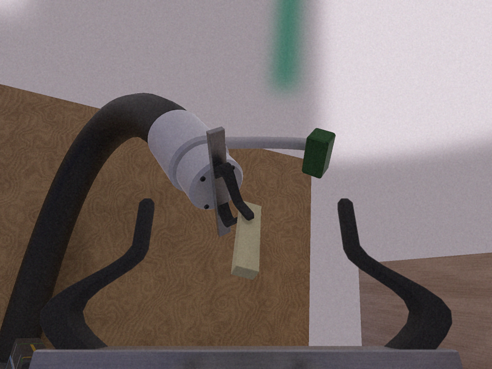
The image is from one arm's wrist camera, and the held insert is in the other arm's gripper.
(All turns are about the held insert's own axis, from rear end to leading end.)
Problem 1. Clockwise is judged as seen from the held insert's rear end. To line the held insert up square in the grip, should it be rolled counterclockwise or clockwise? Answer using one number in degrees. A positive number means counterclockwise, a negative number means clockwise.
-20
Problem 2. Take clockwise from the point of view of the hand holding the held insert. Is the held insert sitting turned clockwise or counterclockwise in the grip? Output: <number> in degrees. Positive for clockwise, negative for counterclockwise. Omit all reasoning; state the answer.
-20
